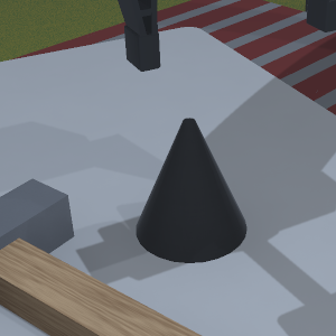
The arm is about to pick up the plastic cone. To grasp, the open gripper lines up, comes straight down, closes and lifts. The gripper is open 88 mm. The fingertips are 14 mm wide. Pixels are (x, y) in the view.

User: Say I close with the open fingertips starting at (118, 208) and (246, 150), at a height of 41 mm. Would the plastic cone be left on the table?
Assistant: No
